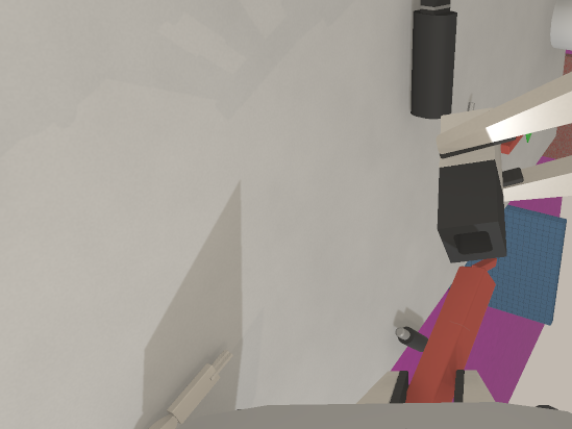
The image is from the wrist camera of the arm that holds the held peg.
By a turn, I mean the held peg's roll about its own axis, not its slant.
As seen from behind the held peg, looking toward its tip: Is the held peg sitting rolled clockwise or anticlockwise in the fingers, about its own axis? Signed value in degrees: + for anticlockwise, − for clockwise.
25
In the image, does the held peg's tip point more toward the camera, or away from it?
away
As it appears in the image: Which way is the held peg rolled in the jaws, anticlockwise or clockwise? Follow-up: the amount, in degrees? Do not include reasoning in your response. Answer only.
anticlockwise, 25°
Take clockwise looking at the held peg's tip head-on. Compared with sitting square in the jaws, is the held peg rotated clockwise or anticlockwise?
clockwise
